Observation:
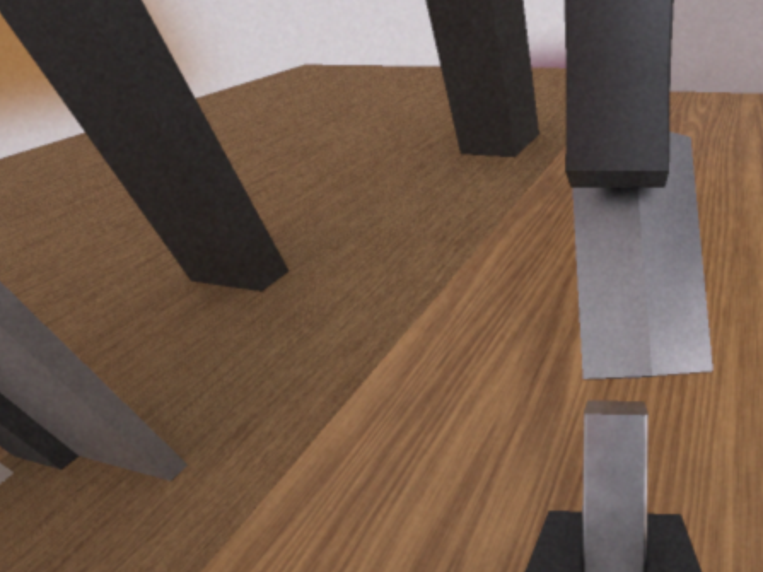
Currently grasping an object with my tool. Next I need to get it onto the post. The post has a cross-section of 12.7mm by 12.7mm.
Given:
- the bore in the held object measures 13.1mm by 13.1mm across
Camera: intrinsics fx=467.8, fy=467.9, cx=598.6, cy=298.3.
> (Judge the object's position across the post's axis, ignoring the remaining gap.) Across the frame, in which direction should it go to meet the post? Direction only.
left
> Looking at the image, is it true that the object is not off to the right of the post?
No
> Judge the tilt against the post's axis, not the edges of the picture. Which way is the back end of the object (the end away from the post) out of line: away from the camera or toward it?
Away from the camera
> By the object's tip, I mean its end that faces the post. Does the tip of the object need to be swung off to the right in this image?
No.
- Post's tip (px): [615, 407]
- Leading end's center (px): [644, 375]
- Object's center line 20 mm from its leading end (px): [637, 280]
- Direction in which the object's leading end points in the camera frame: [0.06, 0.99, -0.14]
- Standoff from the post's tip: 6.8 mm
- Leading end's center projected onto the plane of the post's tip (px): [644, 408]
